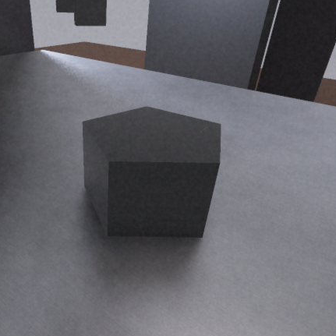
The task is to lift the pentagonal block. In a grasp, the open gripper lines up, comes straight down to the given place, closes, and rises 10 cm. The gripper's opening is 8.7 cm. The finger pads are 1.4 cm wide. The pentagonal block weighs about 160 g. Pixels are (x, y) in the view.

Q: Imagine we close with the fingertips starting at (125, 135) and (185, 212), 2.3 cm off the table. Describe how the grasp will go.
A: It's held firmly, and lifts cleanly.
